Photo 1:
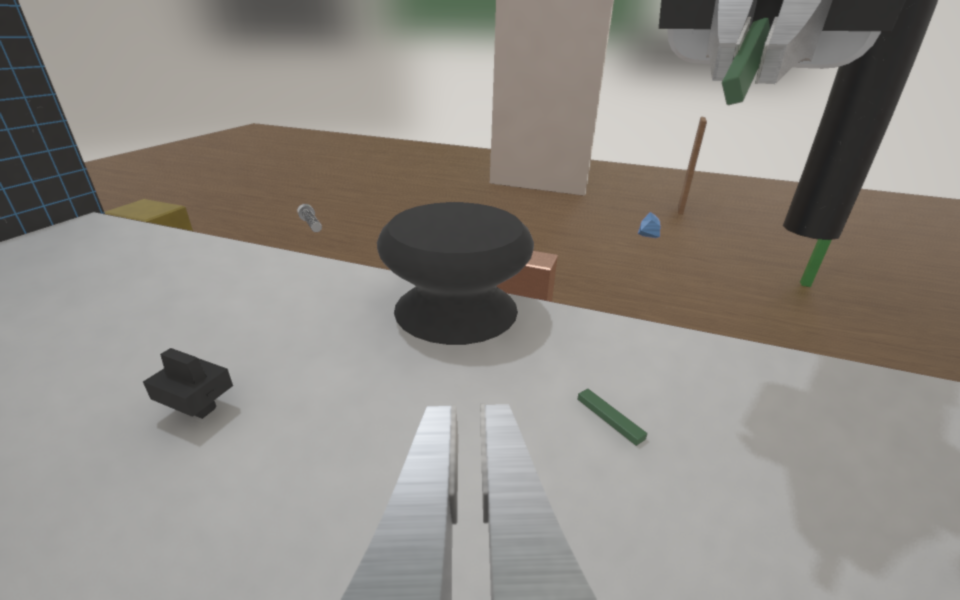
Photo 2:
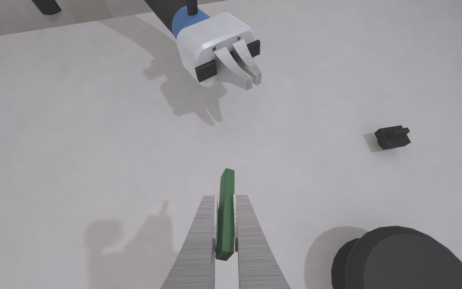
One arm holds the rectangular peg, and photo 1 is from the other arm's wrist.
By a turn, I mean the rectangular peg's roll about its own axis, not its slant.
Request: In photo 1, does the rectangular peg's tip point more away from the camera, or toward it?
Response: toward

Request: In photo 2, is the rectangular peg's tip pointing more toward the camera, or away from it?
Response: away

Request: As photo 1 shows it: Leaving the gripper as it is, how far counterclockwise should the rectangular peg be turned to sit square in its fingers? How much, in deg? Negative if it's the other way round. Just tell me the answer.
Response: -22
